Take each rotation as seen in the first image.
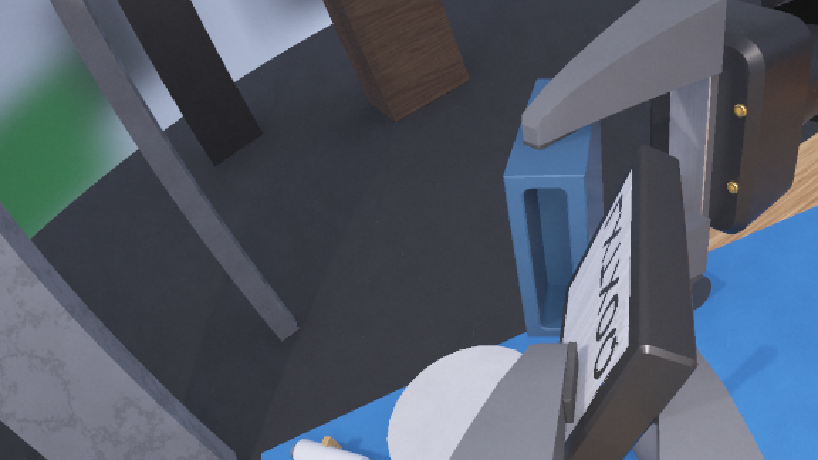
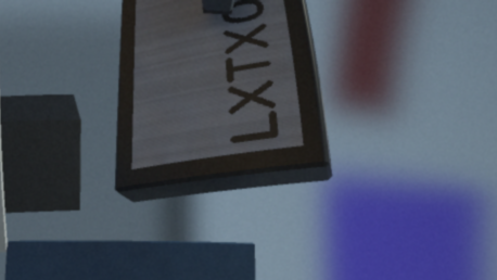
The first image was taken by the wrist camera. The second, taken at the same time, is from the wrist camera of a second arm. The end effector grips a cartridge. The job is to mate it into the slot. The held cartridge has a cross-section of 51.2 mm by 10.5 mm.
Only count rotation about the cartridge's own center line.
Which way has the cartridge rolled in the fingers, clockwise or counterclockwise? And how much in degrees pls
25 degrees clockwise
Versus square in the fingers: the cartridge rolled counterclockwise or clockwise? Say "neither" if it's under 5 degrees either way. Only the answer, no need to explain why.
clockwise
